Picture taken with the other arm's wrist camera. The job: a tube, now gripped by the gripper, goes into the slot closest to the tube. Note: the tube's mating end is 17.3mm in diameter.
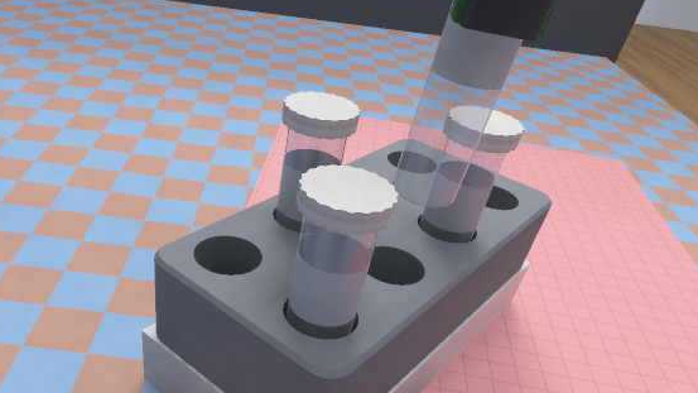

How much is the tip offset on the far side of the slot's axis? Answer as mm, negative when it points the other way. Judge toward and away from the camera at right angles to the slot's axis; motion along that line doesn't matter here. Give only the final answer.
4.9
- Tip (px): (421, 193)
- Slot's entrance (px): (391, 264)
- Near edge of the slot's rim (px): (385, 282)
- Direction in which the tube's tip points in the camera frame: [-0.16, 0.74, 0.65]
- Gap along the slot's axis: 21.6 mm
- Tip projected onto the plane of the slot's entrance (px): (401, 258)
